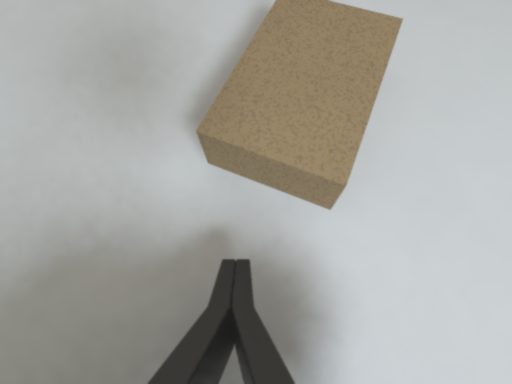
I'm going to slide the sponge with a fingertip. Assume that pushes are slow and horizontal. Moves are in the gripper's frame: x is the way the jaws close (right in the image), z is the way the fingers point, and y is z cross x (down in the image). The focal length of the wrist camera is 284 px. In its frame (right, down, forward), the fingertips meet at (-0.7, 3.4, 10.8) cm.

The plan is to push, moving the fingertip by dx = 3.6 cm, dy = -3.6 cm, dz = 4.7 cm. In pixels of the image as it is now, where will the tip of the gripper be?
(318, 146)

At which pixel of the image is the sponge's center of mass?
(304, 91)

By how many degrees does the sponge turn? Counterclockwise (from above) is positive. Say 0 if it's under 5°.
12

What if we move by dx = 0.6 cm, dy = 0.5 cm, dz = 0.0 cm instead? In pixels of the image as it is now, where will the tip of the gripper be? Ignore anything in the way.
(254, 289)
